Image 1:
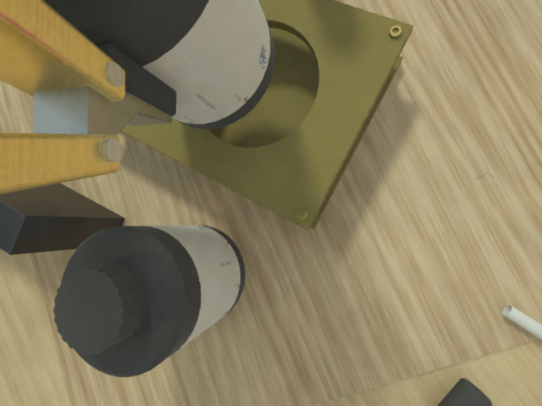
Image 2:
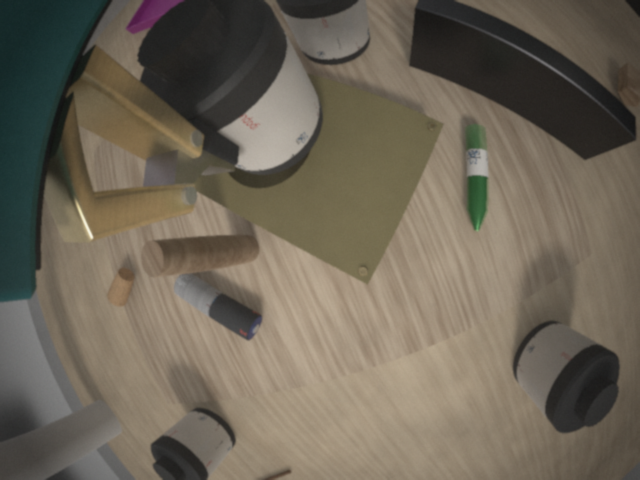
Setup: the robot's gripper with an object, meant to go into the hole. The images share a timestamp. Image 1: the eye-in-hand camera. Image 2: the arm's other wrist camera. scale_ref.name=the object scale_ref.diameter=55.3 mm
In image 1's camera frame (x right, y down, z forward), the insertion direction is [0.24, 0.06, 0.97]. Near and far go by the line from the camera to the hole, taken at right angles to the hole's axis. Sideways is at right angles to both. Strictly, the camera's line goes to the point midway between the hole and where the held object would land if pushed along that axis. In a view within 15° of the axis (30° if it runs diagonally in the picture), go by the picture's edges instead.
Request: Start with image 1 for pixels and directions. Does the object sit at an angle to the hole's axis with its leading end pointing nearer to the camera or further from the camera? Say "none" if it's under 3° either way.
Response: none
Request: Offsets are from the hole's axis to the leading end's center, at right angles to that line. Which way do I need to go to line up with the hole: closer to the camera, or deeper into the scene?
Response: Closer to the camera.
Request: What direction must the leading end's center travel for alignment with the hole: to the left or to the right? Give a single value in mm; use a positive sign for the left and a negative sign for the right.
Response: -9.6
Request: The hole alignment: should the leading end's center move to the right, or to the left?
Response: Right
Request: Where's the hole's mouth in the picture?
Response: (253, 83)
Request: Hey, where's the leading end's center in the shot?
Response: (212, 65)
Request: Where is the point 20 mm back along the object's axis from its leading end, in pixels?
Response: (188, 39)
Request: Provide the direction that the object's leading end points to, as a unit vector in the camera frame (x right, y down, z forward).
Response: [0.23, 0.02, 0.97]
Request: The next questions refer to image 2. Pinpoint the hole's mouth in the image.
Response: (264, 138)
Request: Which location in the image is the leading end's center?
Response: (271, 125)
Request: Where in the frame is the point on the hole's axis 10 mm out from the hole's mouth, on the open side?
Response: (256, 132)
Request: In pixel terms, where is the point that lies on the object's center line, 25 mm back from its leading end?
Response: (249, 102)
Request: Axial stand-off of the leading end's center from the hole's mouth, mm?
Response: 17.4 mm
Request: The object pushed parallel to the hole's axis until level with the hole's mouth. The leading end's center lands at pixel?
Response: (283, 136)
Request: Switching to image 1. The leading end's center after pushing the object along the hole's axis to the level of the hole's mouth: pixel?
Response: (228, 84)
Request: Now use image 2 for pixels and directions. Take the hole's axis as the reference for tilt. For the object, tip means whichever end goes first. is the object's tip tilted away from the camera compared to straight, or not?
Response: no
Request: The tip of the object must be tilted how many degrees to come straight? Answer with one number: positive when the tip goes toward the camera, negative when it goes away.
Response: -2°
